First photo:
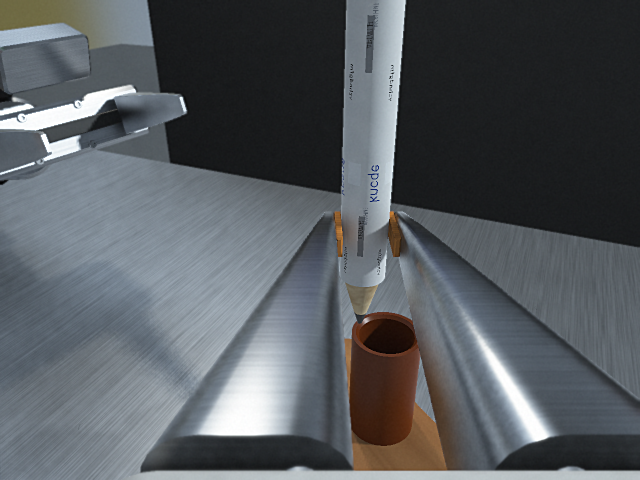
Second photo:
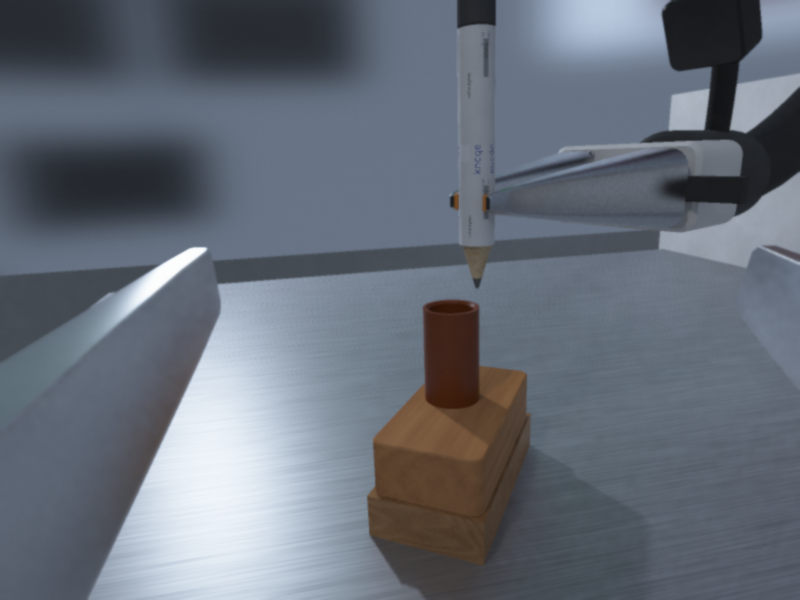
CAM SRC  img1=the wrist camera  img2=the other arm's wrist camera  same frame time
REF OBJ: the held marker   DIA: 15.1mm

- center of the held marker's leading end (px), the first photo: [359, 322]
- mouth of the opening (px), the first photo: [386, 333]
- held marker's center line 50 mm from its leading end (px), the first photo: [366, 191]
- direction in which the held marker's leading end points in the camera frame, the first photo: [0.00, 0.88, 0.47]
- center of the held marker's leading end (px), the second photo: [477, 288]
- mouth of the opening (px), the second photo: [450, 306]
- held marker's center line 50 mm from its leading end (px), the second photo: [476, 172]
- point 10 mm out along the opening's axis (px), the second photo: [450, 285]
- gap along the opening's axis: 10 mm
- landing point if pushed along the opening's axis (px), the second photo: [477, 308]
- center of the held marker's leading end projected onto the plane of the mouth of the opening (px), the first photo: [358, 343]

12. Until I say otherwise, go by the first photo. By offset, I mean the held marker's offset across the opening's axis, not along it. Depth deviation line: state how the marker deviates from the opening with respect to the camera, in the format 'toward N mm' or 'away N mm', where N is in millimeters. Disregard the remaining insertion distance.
toward 7 mm

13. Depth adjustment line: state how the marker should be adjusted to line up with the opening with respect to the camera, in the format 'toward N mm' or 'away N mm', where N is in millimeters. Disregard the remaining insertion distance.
away 7 mm

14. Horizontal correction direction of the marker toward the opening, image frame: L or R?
R

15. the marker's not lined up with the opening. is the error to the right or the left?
to the left

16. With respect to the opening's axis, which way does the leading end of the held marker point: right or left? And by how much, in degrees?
0°
